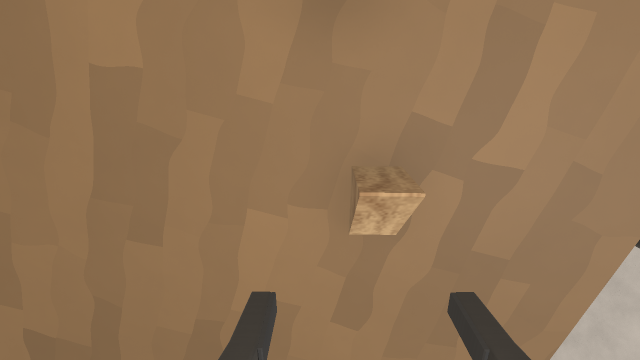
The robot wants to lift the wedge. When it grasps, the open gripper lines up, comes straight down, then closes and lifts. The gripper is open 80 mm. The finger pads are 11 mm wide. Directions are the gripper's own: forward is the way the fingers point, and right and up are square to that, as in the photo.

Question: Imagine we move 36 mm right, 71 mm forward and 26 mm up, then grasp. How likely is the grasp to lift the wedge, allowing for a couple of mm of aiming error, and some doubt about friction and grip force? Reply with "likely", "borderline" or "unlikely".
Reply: likely

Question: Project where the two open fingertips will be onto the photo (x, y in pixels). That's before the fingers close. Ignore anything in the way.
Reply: (344, 193) and (464, 193)
